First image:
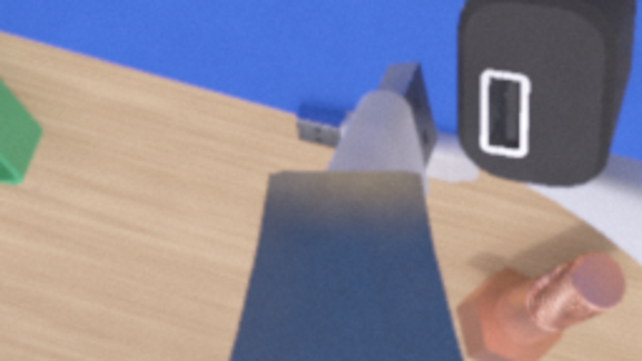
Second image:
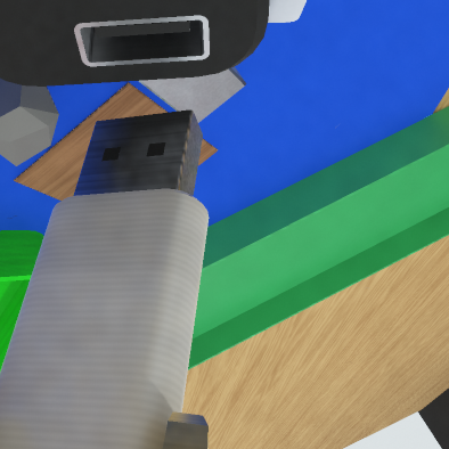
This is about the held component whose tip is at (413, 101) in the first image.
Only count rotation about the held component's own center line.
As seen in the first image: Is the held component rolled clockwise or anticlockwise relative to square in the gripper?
Anticlockwise
